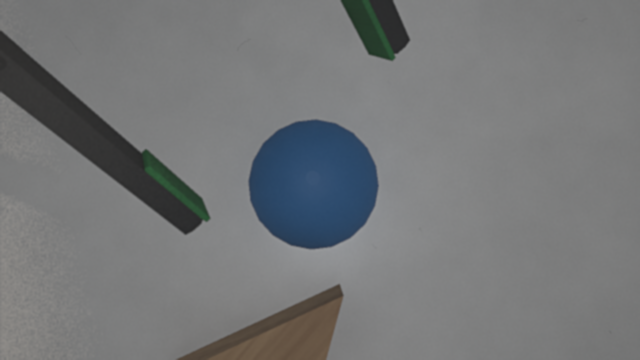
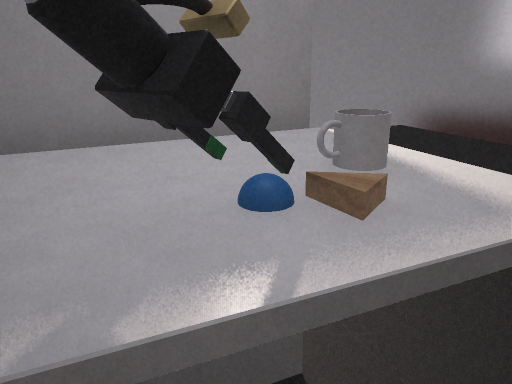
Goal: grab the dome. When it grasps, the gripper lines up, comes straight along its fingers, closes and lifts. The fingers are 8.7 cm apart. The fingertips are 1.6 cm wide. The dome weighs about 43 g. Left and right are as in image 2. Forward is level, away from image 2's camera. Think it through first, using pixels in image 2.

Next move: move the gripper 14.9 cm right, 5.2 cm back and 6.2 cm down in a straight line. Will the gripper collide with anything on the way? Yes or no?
Path of the gripper's tip: [252, 160] to [401, 230]
Height above the table: 5.1 cm to -1.1 cm
After 4.3 cm, a finger hits the dome at [254, 176].
Answer: Yes
